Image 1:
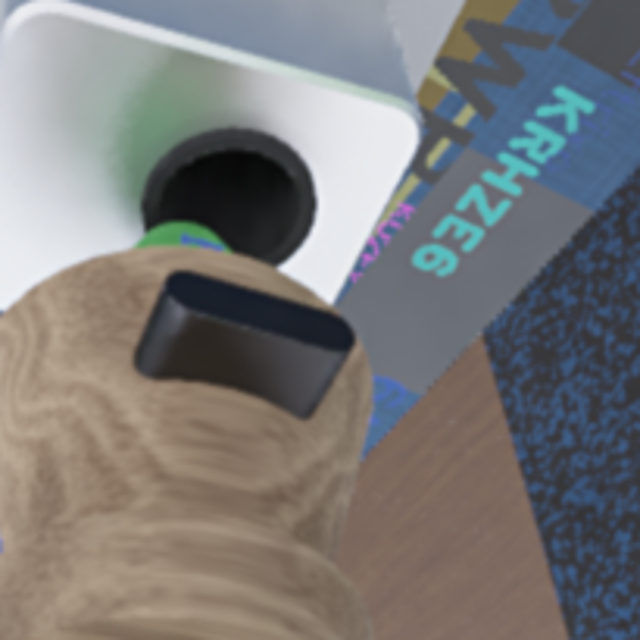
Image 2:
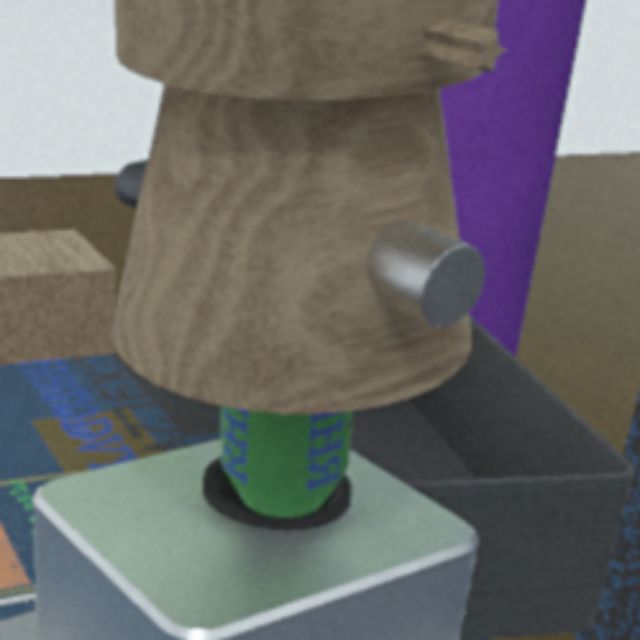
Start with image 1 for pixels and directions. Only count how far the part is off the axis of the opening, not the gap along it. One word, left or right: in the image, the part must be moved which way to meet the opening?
right
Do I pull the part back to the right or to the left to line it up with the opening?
right
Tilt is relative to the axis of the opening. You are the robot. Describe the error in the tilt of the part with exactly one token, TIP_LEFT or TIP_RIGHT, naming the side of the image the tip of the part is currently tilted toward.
TIP_RIGHT
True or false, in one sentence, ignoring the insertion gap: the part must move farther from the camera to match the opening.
False, it must not move farther from the camera.
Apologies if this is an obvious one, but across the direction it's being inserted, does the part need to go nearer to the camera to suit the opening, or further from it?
nearer
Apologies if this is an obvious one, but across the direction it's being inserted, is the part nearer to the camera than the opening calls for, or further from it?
further
